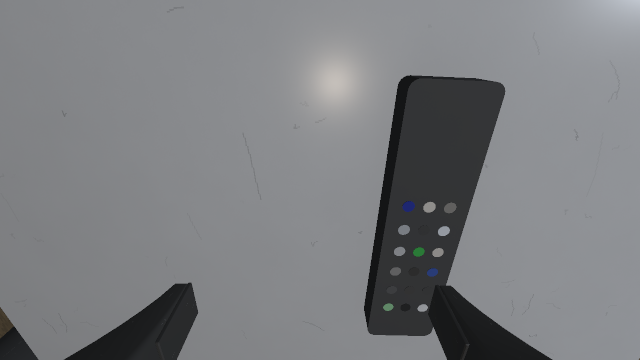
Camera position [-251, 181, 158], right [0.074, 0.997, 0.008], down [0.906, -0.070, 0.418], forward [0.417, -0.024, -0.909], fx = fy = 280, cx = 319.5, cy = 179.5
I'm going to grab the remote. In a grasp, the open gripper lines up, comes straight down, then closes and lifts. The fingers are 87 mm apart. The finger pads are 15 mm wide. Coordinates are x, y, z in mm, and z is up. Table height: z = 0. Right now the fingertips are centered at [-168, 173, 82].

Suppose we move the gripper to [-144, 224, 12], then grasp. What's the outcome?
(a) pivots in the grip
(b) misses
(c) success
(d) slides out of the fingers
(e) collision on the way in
c

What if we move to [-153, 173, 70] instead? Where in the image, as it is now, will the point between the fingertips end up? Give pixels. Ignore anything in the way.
[317, 302]

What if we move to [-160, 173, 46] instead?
[316, 252]

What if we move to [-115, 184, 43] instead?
[341, 310]

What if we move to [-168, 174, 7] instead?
[316, 200]

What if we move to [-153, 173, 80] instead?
[317, 322]

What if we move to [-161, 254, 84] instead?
[534, 303]
